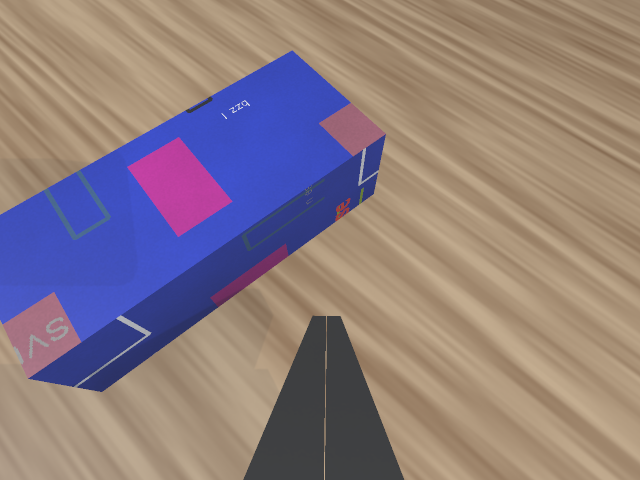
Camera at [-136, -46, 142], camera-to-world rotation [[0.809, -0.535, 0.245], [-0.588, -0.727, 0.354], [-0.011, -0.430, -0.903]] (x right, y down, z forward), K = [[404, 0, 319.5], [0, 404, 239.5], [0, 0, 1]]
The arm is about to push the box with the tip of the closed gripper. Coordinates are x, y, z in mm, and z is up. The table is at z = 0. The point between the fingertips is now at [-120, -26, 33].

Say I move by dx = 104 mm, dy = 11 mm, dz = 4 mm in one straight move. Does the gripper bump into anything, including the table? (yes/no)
no

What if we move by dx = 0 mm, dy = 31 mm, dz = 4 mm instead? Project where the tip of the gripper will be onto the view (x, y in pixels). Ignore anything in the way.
[263, 239]

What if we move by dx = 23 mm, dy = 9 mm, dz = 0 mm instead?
[371, 256]
